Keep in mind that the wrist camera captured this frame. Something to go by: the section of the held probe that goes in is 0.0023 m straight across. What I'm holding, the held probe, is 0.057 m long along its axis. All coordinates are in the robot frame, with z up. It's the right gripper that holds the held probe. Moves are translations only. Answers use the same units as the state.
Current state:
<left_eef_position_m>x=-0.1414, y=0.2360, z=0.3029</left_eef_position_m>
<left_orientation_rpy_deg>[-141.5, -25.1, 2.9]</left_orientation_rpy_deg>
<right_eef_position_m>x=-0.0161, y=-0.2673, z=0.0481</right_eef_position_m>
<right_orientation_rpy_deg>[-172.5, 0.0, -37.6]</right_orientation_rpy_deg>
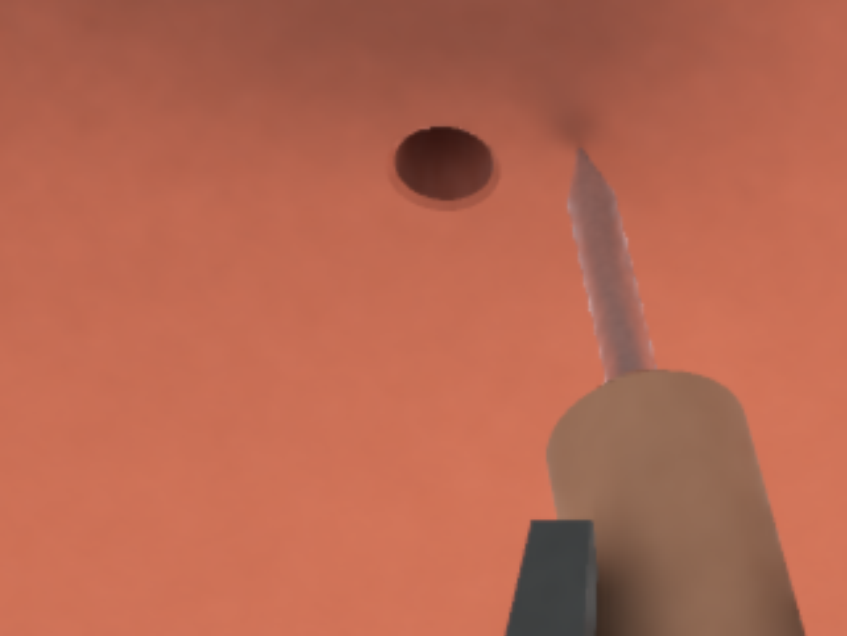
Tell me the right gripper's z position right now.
0.0481
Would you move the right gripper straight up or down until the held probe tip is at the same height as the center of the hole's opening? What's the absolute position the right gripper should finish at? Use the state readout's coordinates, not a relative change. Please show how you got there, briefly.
Now at x=-0.0161, y=-0.2673, z=0.0481
Move by x=0.0000, y=0.0000, z=-0.0002
x: -0.0161 + 0.0000 = -0.0161
y: -0.2673 + 0.0000 = -0.2673
z: 0.0481 - 0.0002 = 0.0479
=> x=-0.0161, y=-0.2673, z=0.0479
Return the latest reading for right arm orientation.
[-172.5, 0.0, -37.6]
